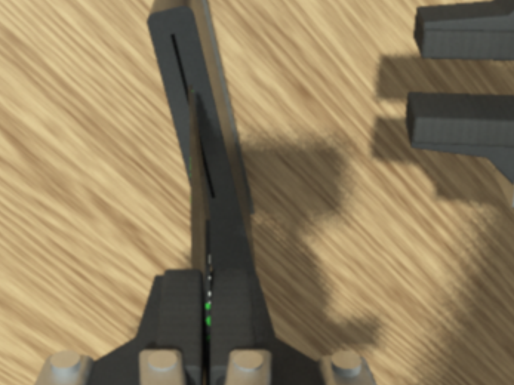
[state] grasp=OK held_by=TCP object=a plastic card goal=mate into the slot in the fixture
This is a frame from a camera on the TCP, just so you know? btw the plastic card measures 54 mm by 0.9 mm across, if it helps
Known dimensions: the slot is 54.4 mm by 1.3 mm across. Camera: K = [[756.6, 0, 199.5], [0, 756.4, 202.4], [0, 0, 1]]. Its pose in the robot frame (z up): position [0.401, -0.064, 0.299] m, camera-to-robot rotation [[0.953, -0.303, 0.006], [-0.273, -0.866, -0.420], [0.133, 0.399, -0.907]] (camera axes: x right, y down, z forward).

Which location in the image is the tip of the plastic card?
(191, 175)
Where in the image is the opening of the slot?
(194, 120)
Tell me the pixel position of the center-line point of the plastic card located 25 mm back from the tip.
(195, 212)
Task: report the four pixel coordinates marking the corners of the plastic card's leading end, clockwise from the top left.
(188, 89), (192, 89), (193, 253), (190, 253)
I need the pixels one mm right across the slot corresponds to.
3.3
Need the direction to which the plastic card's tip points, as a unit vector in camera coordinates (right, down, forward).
[-0.05, -0.41, 0.91]
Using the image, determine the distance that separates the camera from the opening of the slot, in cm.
23.4 cm
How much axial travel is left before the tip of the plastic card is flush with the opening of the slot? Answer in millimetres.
19.9 mm
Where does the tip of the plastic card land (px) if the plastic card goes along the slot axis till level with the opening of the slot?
(192, 149)
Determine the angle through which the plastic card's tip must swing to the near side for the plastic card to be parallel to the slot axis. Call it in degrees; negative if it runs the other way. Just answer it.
1
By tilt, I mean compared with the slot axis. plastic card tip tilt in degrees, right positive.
-3
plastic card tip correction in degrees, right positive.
3
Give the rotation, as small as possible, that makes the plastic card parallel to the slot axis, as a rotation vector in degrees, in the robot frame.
[0, -4, 0]
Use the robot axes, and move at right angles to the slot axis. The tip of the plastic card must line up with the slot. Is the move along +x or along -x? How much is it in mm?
+x, 3.0 mm
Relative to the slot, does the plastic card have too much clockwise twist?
Yes.
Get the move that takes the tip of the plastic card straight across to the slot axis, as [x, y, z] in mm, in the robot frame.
[3.0, 9.4, 0.4]
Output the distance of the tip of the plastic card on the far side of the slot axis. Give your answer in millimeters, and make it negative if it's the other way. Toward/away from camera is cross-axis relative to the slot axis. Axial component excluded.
9.9
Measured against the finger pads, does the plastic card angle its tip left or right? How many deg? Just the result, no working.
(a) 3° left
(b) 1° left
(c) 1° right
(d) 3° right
a
